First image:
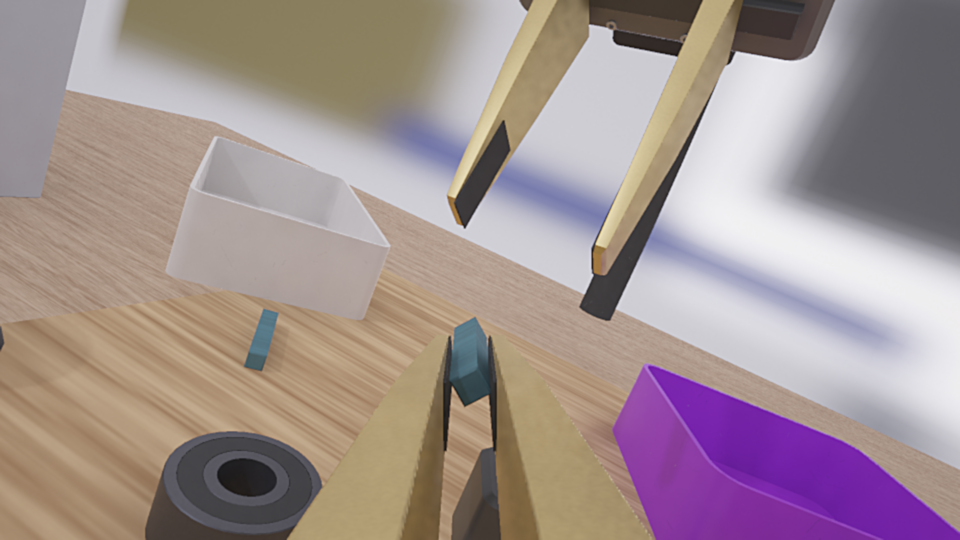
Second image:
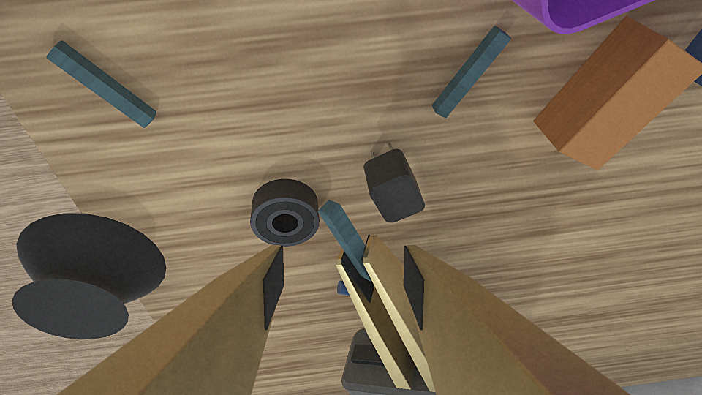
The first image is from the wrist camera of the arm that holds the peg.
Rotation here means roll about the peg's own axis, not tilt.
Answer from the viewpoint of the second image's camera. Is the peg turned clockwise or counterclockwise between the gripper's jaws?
clockwise
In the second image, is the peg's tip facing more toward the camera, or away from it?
toward
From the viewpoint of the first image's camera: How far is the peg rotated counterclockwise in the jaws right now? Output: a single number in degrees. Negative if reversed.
28
